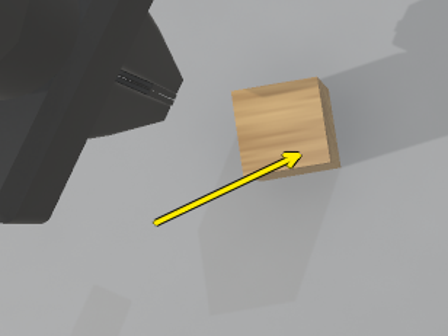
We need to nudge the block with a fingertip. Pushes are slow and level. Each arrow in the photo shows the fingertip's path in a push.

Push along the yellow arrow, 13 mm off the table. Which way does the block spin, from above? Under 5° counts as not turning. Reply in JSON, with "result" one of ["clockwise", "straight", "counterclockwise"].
{"result": "counterclockwise"}
